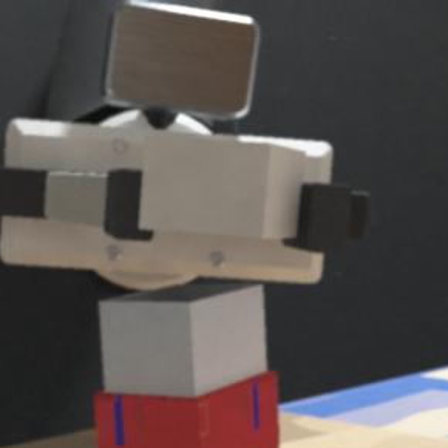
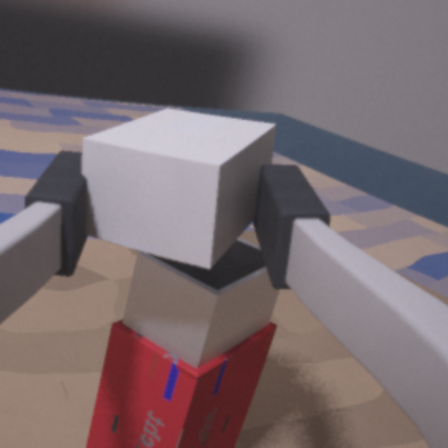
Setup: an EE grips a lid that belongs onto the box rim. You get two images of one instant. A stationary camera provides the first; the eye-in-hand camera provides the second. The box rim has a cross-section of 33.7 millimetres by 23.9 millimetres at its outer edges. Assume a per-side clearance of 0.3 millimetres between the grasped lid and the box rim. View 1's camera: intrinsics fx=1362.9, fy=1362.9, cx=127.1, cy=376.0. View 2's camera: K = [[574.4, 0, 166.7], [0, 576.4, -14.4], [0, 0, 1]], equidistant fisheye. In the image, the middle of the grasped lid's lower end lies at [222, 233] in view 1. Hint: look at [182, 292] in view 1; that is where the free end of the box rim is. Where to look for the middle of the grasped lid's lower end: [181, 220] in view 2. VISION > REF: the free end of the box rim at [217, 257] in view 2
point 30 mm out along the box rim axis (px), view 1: [175, 161]
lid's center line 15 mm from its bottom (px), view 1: [227, 169]
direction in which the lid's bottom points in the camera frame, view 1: [-0.07, 0.99, 0.14]
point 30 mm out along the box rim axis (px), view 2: [244, 145]
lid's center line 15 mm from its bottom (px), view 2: [186, 158]
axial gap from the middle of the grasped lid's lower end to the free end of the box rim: 12.3 mm
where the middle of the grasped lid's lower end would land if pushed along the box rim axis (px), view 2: [171, 267]
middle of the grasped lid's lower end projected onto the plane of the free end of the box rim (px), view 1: [224, 285]
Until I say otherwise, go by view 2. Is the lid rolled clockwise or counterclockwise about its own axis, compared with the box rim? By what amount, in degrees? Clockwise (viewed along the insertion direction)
14.2 deg counterclockwise
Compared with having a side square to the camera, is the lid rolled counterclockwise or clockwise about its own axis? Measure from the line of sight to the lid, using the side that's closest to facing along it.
clockwise
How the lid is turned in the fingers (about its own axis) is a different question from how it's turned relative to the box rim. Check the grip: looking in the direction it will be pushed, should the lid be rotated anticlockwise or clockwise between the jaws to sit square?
It should be rotated anticlockwise between the jaws.
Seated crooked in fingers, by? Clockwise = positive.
+24.4°
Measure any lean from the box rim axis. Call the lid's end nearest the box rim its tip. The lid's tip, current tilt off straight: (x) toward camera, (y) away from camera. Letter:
y
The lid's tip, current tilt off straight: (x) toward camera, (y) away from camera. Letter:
y
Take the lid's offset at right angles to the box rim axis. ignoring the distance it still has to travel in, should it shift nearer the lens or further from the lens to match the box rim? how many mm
further from the lens, 11.9 mm
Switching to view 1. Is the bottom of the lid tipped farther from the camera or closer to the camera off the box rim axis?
closer
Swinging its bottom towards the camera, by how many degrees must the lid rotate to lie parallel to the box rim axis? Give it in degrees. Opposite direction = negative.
-2.1
